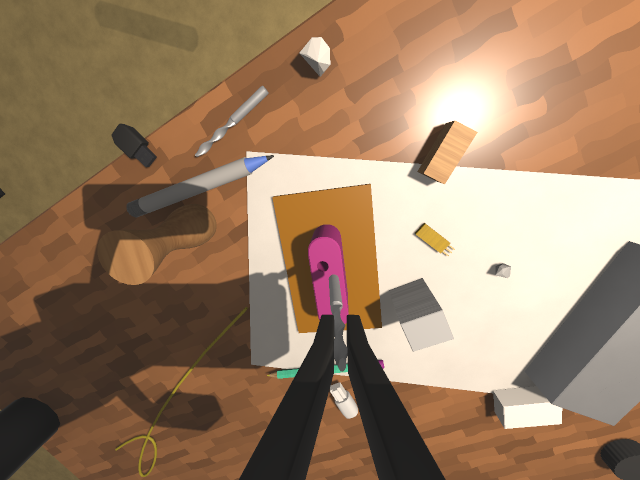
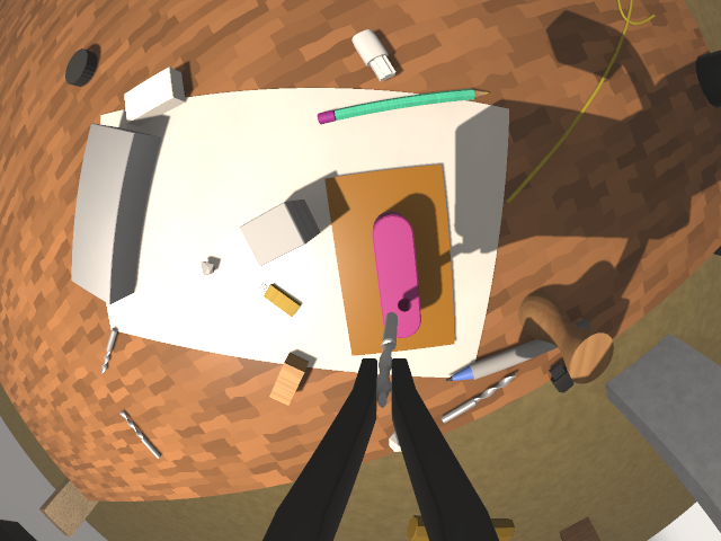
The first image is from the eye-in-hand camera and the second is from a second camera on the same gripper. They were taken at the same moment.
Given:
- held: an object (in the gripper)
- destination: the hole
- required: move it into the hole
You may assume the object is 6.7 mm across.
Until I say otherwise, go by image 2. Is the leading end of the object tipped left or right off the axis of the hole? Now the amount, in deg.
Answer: 4 deg right

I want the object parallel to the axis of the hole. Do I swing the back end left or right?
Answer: right

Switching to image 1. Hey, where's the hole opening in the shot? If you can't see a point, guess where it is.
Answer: (322, 266)

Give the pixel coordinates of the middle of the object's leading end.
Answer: (333, 278)

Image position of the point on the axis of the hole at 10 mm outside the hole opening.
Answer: (321, 272)

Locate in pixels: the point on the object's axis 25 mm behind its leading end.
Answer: (335, 298)

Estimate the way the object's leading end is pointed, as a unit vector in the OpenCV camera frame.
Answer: [0.00, -0.31, 0.95]

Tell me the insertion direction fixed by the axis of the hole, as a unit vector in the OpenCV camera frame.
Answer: [0.08, -0.32, 0.95]

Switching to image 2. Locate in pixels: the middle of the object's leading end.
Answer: (391, 317)

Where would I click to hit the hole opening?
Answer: (404, 305)

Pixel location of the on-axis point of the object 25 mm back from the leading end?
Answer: (389, 337)

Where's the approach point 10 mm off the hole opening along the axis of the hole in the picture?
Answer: (406, 311)

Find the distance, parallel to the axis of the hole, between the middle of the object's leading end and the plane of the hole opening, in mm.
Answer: 19.2 mm

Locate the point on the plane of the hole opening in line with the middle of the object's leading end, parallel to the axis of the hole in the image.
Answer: (390, 305)

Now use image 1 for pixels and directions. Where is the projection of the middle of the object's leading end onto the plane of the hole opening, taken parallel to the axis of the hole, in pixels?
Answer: (334, 266)
